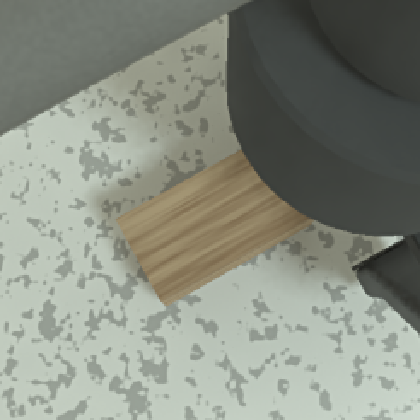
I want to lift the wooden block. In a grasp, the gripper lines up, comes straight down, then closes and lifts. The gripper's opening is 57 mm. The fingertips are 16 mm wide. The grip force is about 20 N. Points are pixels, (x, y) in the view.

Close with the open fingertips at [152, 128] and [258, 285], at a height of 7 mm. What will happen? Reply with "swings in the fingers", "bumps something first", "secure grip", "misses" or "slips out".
secure grip
